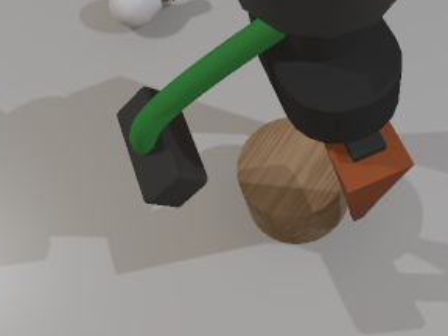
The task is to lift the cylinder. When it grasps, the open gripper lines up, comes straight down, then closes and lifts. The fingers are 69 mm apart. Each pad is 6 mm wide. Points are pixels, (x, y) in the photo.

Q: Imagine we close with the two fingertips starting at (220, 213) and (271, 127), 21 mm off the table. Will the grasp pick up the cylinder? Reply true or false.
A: false
